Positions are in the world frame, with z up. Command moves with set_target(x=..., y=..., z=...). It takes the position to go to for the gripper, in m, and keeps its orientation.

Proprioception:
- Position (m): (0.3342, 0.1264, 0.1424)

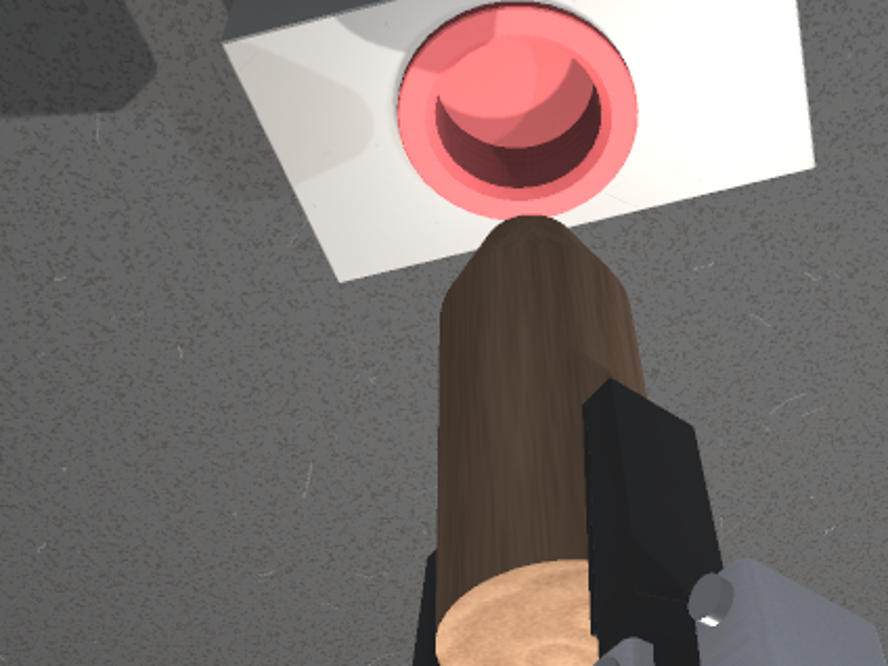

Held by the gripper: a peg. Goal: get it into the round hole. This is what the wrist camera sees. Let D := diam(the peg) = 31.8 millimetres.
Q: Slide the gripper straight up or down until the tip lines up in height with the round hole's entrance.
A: set_target(x=0.3342, y=0.1264, z=0.0990)
